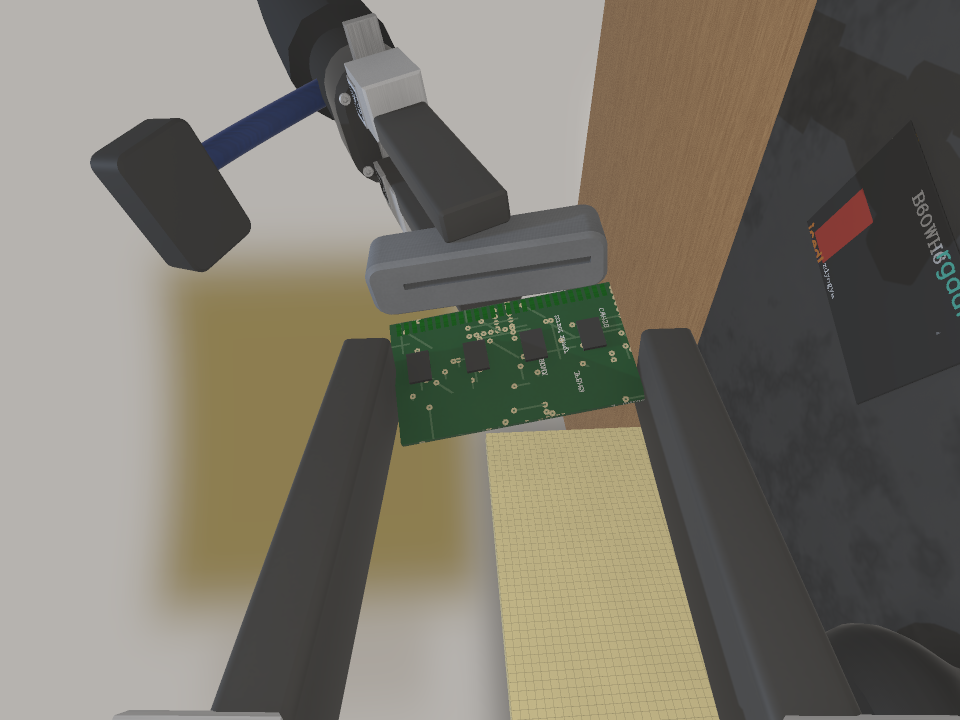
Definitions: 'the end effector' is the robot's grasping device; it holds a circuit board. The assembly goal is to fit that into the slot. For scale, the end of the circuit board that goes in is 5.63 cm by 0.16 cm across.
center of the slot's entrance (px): (496, 273)
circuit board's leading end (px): (498, 304)
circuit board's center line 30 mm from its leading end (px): (521, 412)
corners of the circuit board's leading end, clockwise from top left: (392, 324), (605, 281), (605, 285), (393, 327)
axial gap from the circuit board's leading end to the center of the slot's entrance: 28.4 mm
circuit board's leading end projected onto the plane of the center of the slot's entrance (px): (493, 240)
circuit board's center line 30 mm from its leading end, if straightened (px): (506, 394)
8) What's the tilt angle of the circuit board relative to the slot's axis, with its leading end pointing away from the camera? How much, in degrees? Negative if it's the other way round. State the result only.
-16
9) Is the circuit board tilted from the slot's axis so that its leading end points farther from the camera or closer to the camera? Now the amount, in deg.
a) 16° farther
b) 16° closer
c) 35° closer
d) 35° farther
b
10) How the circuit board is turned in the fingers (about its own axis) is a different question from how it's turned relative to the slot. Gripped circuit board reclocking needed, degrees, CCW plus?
-3°
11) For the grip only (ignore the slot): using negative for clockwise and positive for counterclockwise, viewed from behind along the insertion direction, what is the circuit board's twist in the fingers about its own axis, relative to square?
3°
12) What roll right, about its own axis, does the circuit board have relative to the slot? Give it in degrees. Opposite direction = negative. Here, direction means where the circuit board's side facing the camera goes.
1
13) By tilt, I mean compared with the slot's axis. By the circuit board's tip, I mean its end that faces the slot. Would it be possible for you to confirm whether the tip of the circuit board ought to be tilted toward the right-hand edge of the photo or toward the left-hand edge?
It ought to be tilted toward the right-hand edge.
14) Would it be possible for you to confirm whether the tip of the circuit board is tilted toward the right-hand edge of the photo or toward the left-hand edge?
It is tilted toward the left-hand edge.
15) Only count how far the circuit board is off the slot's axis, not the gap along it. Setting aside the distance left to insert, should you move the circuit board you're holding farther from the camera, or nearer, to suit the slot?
Farther
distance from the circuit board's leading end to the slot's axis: 11.8 mm
